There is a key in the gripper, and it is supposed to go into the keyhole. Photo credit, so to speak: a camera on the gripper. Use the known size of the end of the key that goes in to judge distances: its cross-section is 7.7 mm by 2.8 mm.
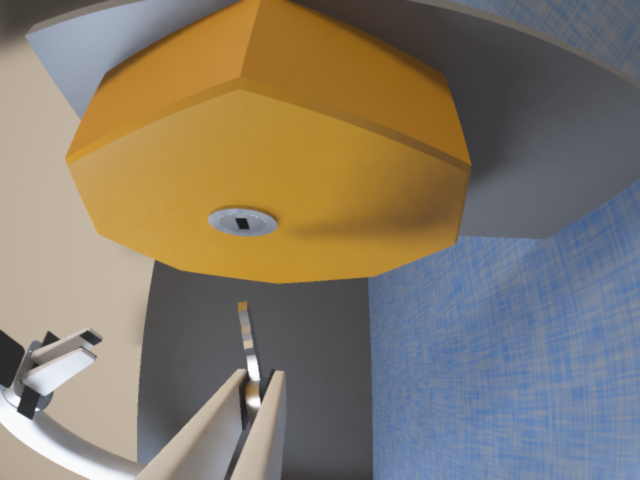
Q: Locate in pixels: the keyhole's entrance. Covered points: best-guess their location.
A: [242, 223]
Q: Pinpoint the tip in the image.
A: [243, 302]
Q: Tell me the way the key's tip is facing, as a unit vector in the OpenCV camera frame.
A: [-0.20, -0.93, 0.30]
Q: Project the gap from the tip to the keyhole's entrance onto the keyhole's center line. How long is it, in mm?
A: 20.1 mm
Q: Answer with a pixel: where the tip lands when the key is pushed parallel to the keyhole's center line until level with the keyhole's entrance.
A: [247, 241]
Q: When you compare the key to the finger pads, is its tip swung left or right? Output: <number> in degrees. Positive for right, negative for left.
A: -11.8
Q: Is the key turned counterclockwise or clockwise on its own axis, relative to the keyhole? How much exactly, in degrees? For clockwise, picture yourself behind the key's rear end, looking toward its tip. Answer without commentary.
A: Counterclockwise, 3.6°
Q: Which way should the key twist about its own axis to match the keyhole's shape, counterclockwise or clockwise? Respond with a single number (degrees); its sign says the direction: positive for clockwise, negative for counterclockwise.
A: 3.6
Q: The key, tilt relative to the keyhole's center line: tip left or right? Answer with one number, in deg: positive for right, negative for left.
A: -12.2
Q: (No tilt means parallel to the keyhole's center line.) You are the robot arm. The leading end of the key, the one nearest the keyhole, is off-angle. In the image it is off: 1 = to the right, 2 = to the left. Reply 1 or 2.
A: 2
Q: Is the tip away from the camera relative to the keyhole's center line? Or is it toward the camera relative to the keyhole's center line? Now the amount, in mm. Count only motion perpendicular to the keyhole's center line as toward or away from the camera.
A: Away, 14.7 mm
